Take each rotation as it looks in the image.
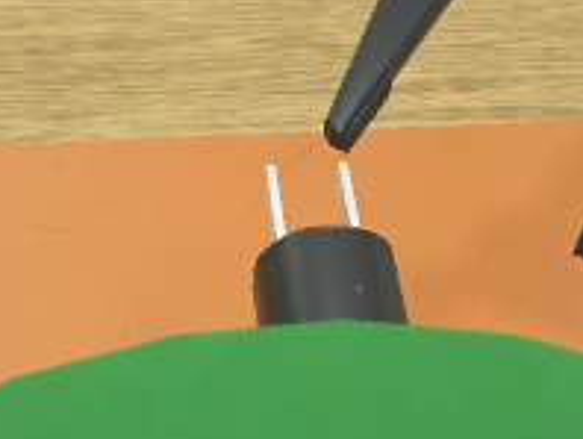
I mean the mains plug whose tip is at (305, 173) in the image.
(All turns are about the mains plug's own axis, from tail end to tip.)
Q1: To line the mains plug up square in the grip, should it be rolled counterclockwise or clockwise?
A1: counterclockwise
